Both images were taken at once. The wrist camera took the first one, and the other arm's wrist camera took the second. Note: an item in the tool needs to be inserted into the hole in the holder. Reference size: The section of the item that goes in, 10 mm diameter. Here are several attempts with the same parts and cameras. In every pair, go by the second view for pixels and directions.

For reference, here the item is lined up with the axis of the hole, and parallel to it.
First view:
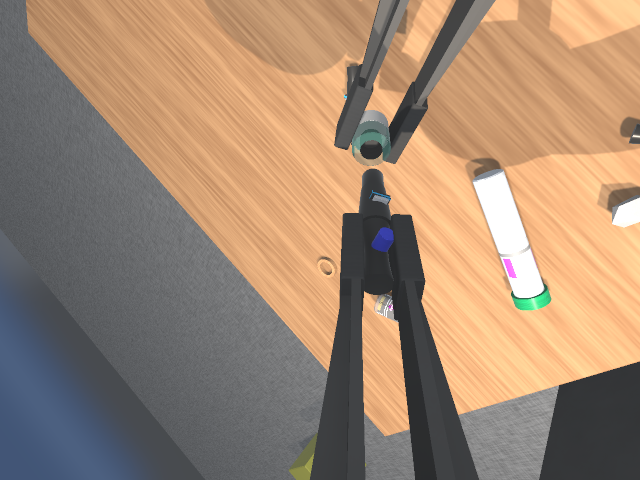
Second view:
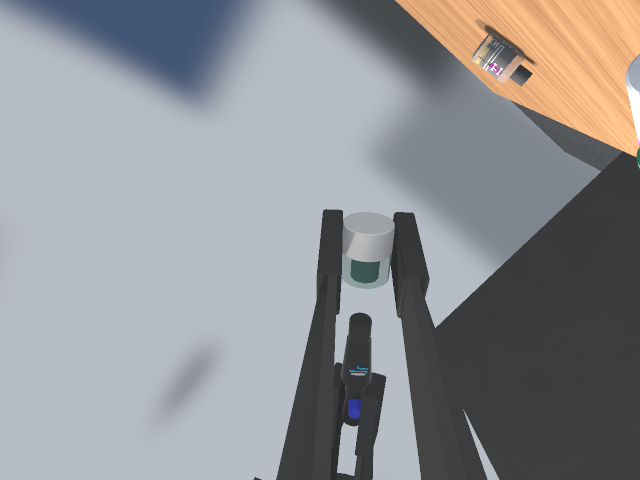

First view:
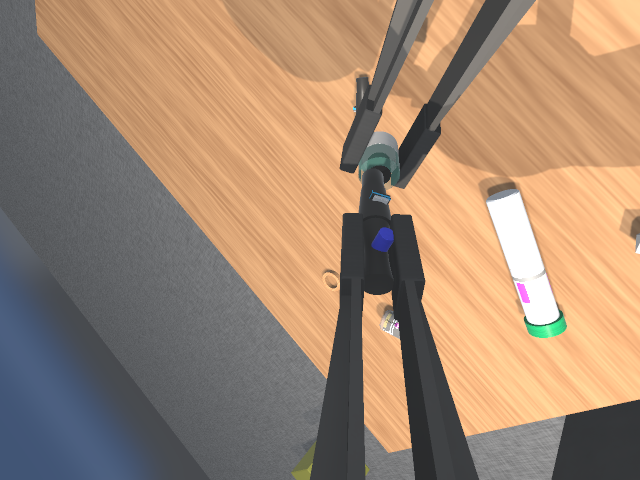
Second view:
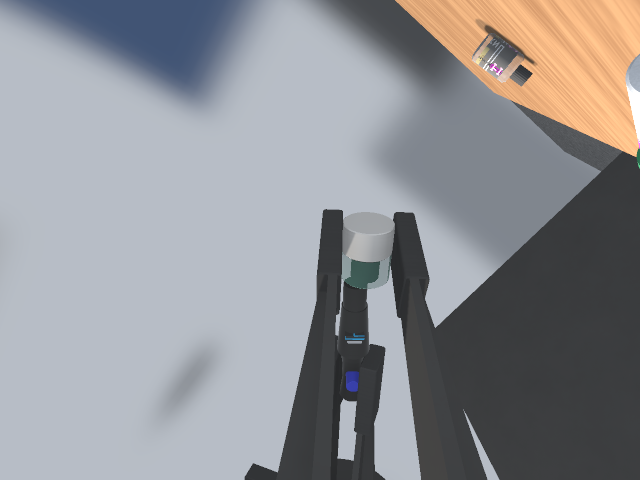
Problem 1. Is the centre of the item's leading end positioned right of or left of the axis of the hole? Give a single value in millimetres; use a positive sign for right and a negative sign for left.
-3.4
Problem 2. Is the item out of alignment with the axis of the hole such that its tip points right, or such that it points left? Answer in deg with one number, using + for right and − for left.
-2
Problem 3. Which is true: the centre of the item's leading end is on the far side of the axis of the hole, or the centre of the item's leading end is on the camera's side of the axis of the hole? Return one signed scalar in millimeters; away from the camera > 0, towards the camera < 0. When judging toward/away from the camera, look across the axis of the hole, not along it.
-0.7
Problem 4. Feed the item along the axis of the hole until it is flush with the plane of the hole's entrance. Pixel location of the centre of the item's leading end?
[355, 275]
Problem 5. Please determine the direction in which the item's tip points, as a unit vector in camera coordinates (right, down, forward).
[-0.01, -0.87, -0.48]
